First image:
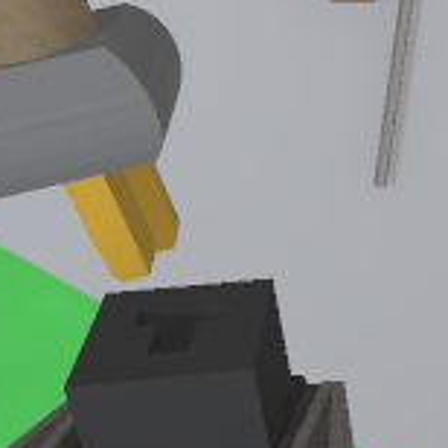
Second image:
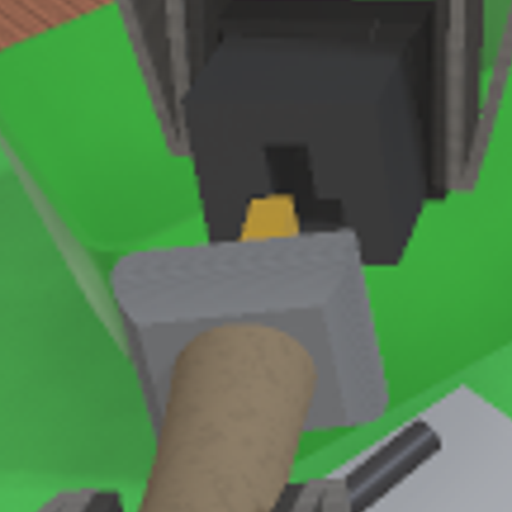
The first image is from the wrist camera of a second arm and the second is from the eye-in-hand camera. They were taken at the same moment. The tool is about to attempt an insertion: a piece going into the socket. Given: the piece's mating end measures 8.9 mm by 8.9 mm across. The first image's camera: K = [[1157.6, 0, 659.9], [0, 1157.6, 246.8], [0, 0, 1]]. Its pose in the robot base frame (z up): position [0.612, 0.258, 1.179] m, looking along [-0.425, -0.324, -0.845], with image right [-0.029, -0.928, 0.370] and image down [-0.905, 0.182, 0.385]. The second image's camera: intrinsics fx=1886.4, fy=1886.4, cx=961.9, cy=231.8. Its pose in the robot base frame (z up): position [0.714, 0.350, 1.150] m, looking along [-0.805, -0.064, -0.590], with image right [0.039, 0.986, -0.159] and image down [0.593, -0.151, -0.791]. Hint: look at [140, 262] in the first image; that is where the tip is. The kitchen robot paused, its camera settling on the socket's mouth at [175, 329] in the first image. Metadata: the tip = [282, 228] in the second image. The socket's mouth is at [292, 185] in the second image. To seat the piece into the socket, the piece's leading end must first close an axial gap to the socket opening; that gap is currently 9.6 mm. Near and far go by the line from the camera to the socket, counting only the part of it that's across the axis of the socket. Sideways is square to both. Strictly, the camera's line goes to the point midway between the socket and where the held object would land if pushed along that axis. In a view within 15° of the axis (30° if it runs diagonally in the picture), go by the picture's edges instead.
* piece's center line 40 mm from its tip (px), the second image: [223, 465]
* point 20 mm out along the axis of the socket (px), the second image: [235, 290]
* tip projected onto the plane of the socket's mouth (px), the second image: [308, 180]
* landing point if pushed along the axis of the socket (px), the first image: [159, 333]
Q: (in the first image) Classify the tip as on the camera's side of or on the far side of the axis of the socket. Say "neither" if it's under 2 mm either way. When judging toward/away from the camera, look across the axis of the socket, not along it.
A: neither
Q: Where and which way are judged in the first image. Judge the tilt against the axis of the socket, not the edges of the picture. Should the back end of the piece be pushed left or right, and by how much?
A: Right, 9.1°
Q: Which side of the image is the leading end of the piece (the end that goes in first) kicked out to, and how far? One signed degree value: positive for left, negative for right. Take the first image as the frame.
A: -9.1°
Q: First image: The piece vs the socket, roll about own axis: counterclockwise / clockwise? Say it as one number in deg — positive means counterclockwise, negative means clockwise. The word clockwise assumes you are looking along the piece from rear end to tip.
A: 2.8
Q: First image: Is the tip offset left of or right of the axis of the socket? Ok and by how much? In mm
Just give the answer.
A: left, 2 mm
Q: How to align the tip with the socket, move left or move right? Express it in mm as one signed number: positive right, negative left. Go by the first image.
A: 2
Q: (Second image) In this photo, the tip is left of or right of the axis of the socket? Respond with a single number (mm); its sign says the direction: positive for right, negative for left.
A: 1
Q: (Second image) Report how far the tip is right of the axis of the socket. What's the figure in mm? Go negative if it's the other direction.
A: 1
